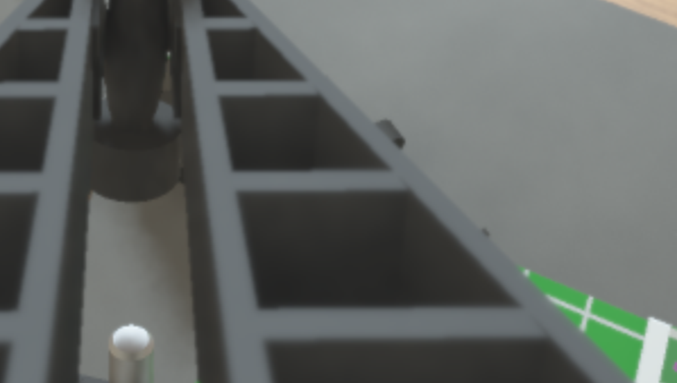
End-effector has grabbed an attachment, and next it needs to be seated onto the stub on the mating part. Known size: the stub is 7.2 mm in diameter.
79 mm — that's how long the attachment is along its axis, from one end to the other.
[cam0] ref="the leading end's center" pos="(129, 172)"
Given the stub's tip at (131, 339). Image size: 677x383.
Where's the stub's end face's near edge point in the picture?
(131, 352)

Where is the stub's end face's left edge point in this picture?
(113, 339)

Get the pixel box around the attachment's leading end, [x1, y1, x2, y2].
[79, 143, 179, 203]

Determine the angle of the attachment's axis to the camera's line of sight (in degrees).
56°

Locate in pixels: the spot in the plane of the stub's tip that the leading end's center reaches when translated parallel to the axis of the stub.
(130, 327)

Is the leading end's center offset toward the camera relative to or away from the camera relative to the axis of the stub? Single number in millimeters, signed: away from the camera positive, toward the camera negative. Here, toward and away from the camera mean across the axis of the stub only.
2

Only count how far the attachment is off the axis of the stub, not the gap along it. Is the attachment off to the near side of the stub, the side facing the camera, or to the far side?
far

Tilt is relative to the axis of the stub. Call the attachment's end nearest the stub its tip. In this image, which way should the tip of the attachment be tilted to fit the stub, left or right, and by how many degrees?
Right, 3 degrees
